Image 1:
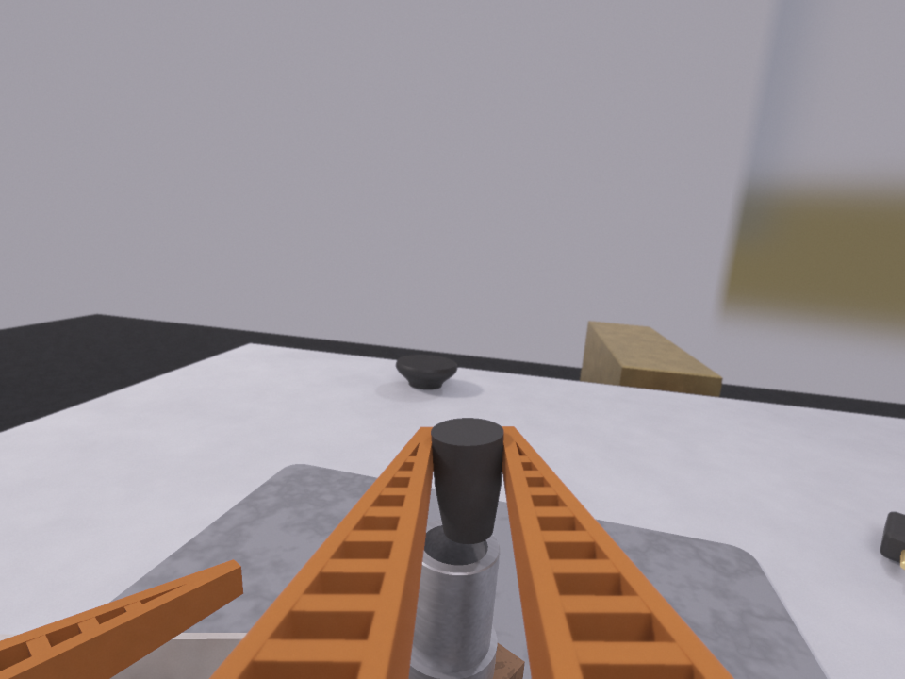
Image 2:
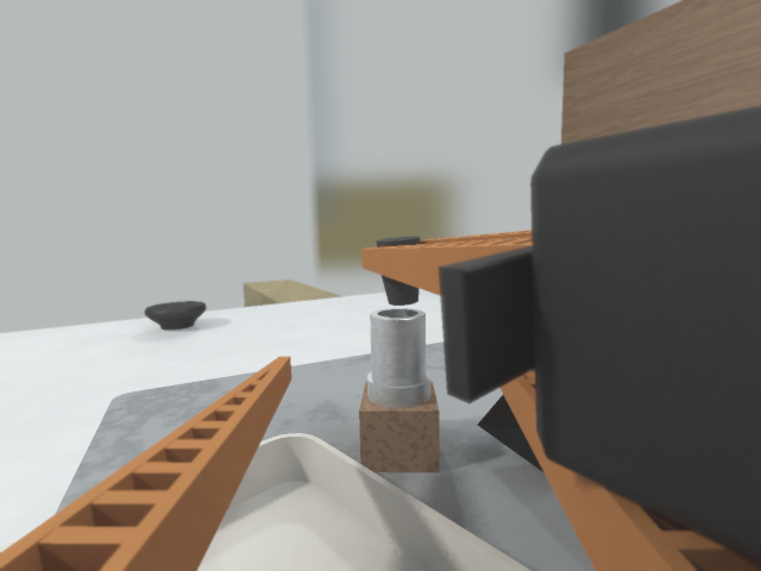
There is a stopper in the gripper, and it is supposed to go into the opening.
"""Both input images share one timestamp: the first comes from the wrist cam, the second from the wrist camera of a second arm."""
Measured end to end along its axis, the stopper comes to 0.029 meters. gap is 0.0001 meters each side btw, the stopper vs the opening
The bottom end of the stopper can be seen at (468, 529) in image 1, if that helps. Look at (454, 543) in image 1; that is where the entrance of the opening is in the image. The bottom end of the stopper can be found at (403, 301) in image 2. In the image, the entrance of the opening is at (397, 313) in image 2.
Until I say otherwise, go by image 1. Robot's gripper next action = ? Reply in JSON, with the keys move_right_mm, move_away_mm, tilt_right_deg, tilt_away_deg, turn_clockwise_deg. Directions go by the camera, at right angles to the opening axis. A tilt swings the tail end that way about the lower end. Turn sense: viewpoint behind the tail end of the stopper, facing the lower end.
{"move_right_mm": -3.3, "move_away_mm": 0.0, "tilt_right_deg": 5, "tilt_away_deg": 0, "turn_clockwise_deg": 0}

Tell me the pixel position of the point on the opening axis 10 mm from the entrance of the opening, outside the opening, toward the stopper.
(457, 510)

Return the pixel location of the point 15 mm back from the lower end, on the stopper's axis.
(467, 478)

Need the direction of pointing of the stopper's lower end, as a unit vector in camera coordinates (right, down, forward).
[0.02, 0.98, 0.20]

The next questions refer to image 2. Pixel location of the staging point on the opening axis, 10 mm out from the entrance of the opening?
(397, 291)

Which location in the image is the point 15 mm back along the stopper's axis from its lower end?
(400, 269)

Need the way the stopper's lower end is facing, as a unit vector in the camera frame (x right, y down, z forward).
[0.10, 0.98, 0.19]

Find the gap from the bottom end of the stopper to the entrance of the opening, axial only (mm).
5

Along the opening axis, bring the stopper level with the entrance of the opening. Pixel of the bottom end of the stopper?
(403, 312)

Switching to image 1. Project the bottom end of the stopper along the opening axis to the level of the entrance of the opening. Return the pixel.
(466, 545)

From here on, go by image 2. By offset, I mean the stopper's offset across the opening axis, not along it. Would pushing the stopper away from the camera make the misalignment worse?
Yes

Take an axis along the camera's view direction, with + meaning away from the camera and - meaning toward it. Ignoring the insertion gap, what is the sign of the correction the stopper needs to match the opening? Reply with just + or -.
-

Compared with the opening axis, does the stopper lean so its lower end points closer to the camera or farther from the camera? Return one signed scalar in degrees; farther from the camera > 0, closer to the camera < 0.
3.4

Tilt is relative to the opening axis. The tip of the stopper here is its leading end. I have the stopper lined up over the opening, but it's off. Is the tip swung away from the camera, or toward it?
Away from the camera.
